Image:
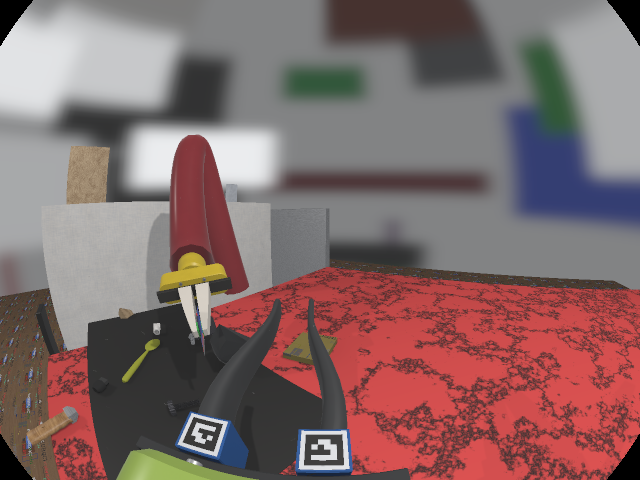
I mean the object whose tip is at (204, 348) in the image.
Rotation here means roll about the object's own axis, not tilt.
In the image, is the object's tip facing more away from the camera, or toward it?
toward
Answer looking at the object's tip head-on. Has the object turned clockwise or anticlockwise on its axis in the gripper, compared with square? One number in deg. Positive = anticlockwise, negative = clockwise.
-13
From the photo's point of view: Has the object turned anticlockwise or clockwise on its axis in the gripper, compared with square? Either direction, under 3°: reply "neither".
clockwise
